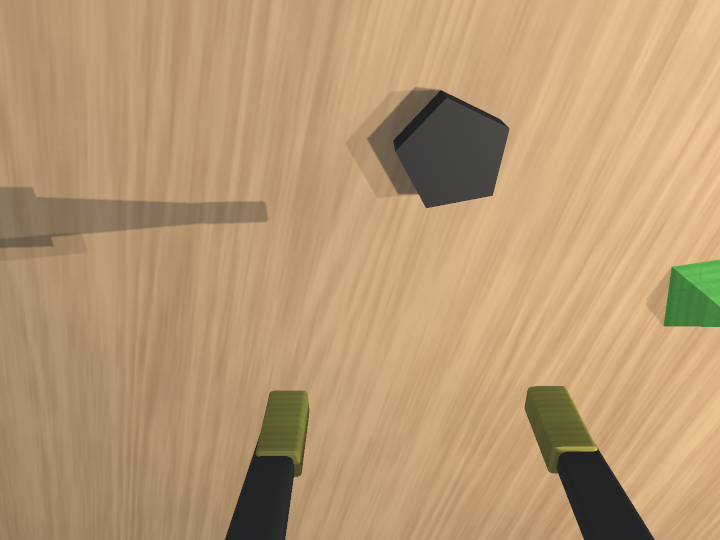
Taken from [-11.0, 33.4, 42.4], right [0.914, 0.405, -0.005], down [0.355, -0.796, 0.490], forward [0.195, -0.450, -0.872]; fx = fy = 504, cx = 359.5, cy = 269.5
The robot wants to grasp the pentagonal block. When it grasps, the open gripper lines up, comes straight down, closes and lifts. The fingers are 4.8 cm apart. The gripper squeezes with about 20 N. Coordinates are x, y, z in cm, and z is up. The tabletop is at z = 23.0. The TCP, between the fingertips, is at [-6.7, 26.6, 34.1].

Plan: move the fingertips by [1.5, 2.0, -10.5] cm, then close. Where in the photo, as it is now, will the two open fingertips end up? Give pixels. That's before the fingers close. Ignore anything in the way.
[387, 187] and [510, 184]

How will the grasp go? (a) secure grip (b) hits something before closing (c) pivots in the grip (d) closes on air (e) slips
a

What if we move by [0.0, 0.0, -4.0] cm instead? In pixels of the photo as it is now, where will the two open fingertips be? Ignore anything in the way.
[321, 303] and [486, 299]

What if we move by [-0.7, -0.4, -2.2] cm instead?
[286, 343] and [470, 340]

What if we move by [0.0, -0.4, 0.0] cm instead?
[301, 414] and [514, 410]
